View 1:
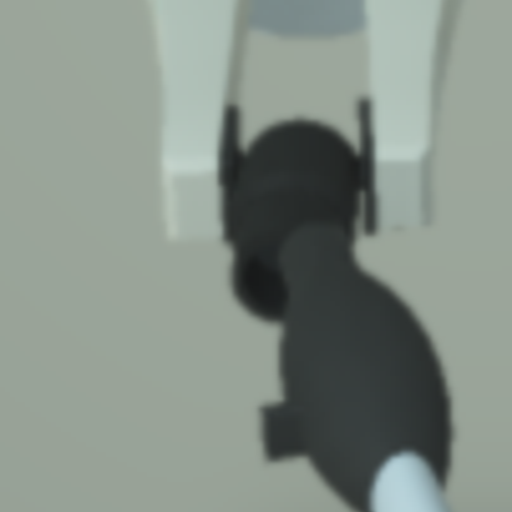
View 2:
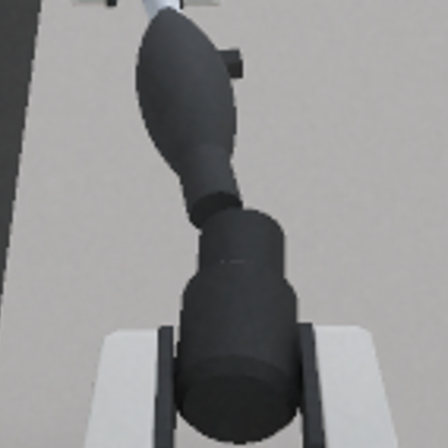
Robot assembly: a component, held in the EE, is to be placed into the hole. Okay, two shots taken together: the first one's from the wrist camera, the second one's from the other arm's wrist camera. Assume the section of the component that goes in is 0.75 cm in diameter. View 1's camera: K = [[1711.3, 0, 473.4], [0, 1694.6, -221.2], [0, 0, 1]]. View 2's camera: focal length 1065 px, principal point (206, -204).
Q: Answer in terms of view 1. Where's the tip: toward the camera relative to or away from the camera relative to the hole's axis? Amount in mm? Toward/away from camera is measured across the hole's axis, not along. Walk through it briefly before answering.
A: View 1: tip at (314, 253), hole at (284, 277)
View 2: tip at (216, 212), hole at (242, 239)
Let g be the gap along the axis, d the offset away from view 1's camera, and s the offset to the right in view 1
s ≈ 2.8 mm
In view 1 it looks -2.9 mm out along the axis: 0.53 g + 0.85 d - 0.01 s = -2.9
In view 2 it looks 3.2 mm out along the axis: 0.73 g - 0.66 d - 0.15 s = 3.2
Solving: g = 1.2 mm, d = -4.1 mm
=> Toward, 4.1 mm

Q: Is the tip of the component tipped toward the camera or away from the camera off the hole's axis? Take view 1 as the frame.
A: Away

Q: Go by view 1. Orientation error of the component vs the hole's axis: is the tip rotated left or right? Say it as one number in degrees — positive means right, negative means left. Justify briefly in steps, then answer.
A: Tip at (314, 253)
30 mm back along its center line: (376, 421)
If it were straight, that would be at (290, 434)
The difference has a component of 84.0 px right
At about 11.5 px/mm, that's 84.0 / 11.5 = 7.3 mm
Its back end leans asin(7.3 / 30) = 14° that way, so its tip points left
=> -14
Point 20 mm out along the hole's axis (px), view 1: (265, 392)
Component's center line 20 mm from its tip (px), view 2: (189, 110)
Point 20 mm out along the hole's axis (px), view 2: (246, 133)
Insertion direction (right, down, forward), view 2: [-0.06, 0.41, -0.91]
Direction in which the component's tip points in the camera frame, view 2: [0.19, 0.41, -0.89]
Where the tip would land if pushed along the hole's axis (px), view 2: (215, 219)
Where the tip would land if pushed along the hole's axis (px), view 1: (315, 247)
